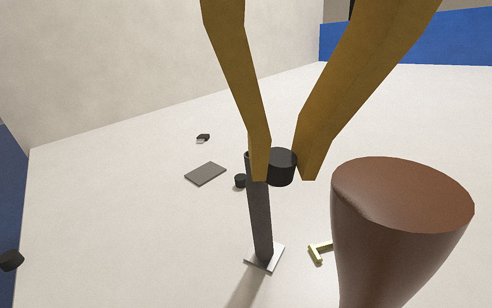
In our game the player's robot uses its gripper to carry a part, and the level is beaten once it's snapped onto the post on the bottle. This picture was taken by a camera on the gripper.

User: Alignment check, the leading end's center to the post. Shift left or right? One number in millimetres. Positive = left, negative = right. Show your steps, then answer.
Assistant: Leading end at x=276, y=176, post at x=253, y=153
Gap along the axis ≈ 6.0 mm
Pushed straight on, it lands at x=277, y=185
Its miss has a component of 20.9 px right
Scale that way ≈ 1.71 px/mm
Offset = 20.9 / 1.71 = 12.2 mm
Answer: 12.2

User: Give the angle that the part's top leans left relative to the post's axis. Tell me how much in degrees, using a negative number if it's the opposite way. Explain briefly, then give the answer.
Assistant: Leading end at x=276, y=176
10 mm back along its center line: x=279, y=160
If it were straight, that would be at x=275, y=159
The difference has a component of 3.6 px right
At about 2.1 px/mm, that's 3.6 / 2.1 = 1.7 mm
Its top leans asin(1.7 / 10) = 10° that way, so its leading end points left
Answer: -10

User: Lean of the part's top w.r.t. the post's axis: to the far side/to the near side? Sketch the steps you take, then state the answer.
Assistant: If it were straight, the part would be seen about 55° from end-on
It's seen about 49° from end-on
Its top leans 55 - 49 = 6° to the near side, so its leading end points to the far side
Answer: near side

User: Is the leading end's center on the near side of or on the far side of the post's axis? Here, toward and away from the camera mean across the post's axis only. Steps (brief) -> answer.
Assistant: Leading end at x=276, y=176, post at x=253, y=153
Gap along the axis ≈ 6.0 mm
Pushed straight on, it lands at x=277, y=185
Its miss has a component of 33.4 px to the near side
Scale that way ≈ 0.93 px/mm
Offset = 33.4 / 0.93 = 35.9 mm
Answer: near side

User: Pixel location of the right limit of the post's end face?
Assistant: x=262, y=152

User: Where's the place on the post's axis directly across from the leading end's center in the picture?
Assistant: x=252, y=145
